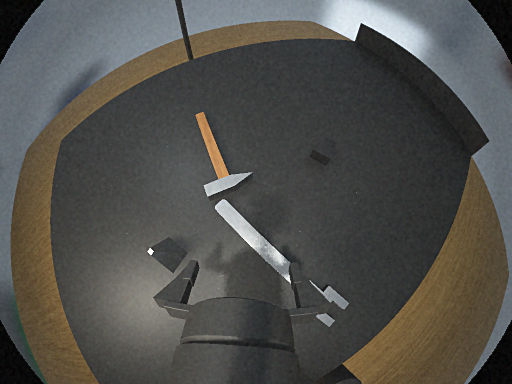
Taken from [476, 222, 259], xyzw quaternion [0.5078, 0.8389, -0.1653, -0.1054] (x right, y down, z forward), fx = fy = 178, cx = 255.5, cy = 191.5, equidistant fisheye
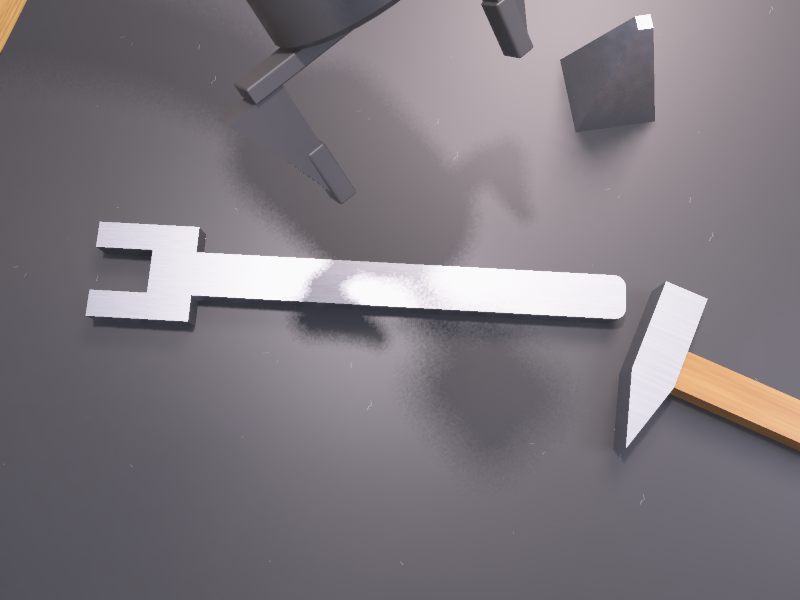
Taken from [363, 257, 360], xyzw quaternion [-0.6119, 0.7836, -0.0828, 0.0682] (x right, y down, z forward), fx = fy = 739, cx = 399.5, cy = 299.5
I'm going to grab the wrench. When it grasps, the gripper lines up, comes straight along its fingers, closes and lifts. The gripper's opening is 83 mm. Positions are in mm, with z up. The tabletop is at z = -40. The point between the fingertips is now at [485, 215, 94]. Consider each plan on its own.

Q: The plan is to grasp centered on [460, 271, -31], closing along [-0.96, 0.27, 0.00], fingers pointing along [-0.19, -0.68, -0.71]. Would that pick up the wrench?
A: Yes.

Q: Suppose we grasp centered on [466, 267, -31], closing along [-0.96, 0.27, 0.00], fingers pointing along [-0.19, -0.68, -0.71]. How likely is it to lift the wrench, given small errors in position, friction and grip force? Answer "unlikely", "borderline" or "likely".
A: likely

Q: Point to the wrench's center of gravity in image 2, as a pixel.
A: [333, 284]

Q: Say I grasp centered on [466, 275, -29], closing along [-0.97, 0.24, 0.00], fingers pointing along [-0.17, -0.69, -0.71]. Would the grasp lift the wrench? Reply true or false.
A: true
